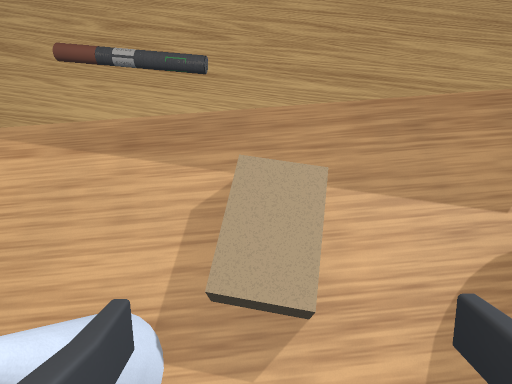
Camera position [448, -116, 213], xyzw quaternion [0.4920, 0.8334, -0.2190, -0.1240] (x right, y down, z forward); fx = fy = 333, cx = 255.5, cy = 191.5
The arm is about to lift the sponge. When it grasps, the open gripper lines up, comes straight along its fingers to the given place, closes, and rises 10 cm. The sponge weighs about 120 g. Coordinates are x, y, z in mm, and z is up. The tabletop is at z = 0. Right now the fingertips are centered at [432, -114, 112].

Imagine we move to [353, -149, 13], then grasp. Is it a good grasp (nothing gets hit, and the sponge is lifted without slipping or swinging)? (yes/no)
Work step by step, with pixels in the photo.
Open fingertips: [216, 209] and [353, 207]
Their height above the table: 13 mm
Way in: clear.
The fingers overlap it by 24 mm from their tips.
Width at the pads: 66 mm
Once gripped, the pads press on it about 10° from head-on.
Weight: about 120 g
Center of mass: [271, 231]
The pads can hold that.
Answer: yes

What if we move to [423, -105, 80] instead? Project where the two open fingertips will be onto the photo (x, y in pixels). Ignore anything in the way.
[193, 329] and [439, 325]

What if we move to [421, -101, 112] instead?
[189, 314] and [507, 309]

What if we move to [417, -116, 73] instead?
[183, 304] and [409, 300]

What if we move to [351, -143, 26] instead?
[223, 202] and [368, 199]

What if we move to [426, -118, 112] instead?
[136, 300] and [447, 295]

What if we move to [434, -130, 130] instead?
[51, 291] and [425, 285]

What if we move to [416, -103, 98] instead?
[201, 304] and [475, 300]
